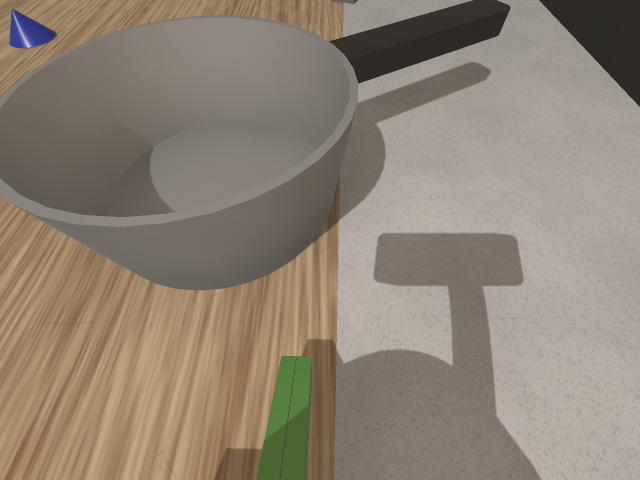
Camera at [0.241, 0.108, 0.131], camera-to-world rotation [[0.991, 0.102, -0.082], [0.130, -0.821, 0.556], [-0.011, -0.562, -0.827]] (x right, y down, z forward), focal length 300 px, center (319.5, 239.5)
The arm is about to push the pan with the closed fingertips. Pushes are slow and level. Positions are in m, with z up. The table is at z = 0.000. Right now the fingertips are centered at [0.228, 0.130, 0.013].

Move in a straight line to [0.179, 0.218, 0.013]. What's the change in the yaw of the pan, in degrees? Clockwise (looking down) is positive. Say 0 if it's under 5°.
0
